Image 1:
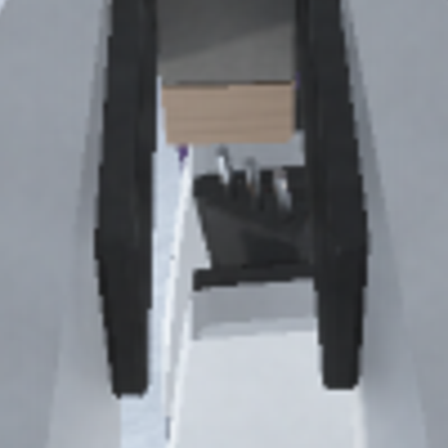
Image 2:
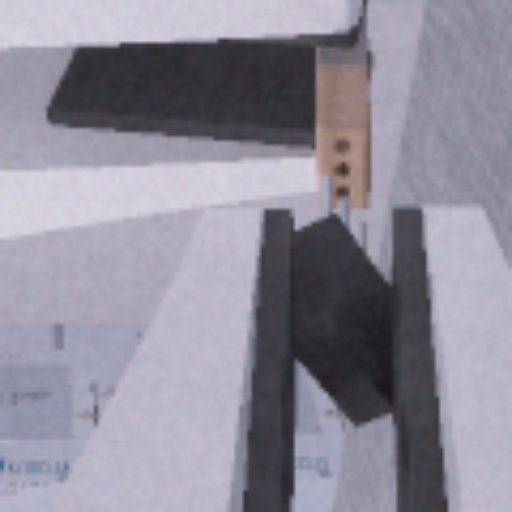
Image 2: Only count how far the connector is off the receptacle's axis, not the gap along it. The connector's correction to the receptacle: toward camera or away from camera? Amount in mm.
Away from camera, 2 mm.
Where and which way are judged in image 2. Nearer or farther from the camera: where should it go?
farther
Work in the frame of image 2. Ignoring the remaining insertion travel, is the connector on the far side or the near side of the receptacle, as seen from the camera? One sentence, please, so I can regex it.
It is on the near side.
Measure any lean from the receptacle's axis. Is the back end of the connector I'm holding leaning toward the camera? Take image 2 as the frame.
Yes.
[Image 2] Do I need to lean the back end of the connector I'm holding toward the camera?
No.
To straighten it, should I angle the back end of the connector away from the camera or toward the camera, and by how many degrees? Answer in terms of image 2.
Away from the camera, 6 degrees
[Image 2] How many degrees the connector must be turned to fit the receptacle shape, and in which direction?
30° clockwise
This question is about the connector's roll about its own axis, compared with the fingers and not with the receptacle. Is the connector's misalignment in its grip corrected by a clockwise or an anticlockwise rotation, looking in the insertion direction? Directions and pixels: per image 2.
Clockwise
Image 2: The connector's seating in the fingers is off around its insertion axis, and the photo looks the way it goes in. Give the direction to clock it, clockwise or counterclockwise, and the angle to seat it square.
clockwise, 30°
